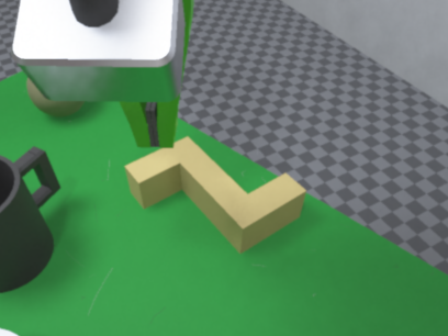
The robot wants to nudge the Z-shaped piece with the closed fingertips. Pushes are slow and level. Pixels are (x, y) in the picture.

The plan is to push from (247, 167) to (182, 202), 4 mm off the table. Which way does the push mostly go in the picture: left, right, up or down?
left

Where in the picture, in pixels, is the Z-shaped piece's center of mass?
(212, 191)

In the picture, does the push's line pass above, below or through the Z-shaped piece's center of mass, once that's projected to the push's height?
Above it

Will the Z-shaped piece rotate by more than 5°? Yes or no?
Yes
